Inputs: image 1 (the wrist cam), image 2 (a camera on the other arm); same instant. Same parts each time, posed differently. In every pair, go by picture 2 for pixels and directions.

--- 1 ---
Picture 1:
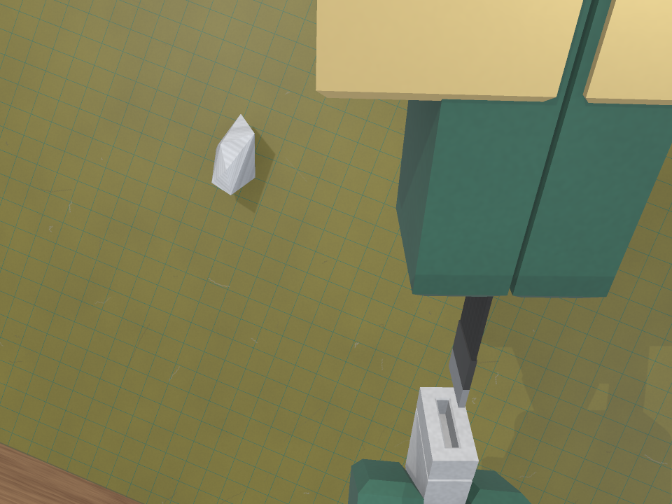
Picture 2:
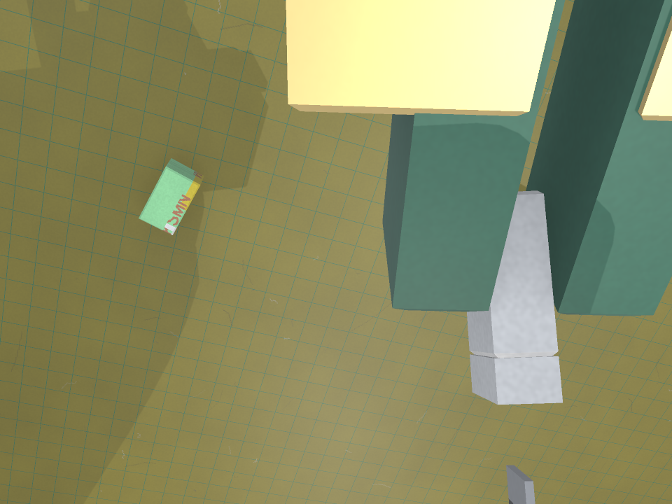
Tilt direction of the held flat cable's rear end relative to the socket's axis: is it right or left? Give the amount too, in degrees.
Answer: 0°
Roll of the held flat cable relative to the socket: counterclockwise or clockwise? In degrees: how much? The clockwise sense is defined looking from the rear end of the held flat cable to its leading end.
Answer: 0°
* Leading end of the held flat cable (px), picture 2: (518, 472)

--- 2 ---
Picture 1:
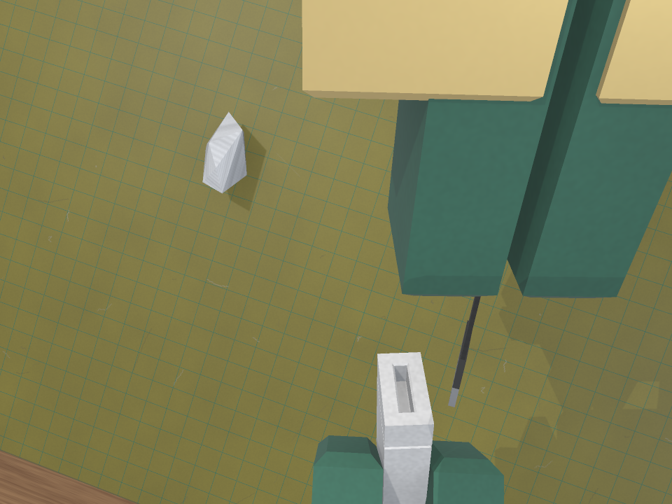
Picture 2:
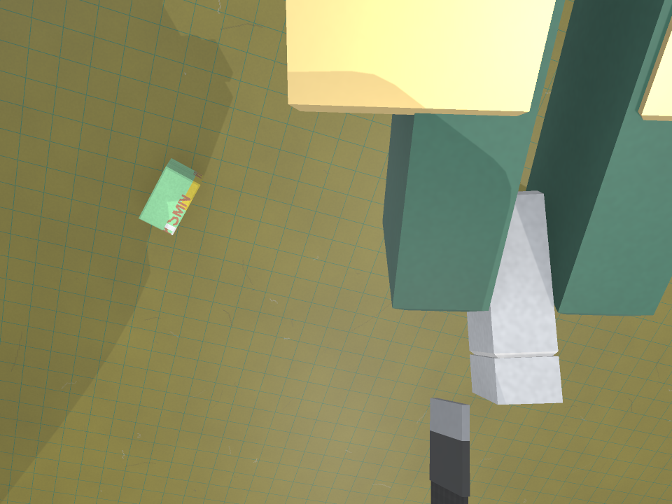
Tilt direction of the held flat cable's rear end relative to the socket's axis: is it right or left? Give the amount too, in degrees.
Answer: 4° left
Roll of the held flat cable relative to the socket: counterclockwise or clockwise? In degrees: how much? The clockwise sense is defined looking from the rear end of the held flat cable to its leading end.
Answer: 20° clockwise
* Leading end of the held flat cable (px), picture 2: (448, 401)

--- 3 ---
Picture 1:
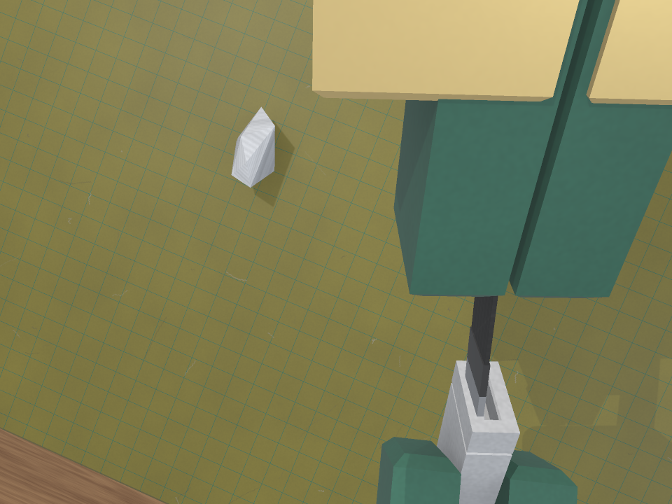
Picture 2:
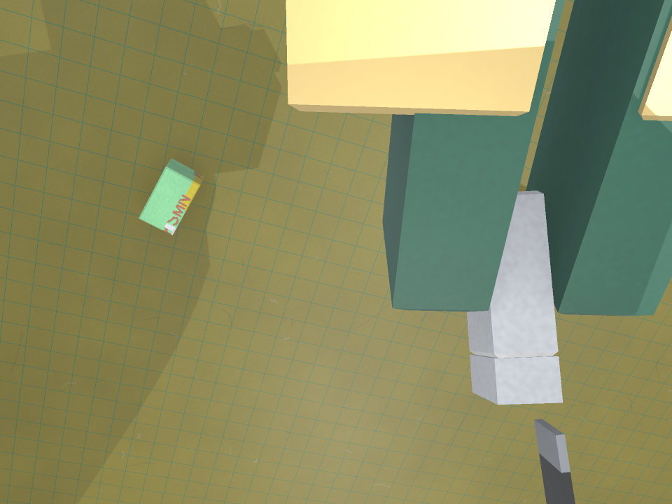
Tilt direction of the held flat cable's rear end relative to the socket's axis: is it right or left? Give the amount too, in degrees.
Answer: 4° right
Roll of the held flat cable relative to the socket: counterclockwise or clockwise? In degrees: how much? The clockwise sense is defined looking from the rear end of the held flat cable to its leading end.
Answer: 1° counterclockwise
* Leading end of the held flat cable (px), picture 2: (548, 426)
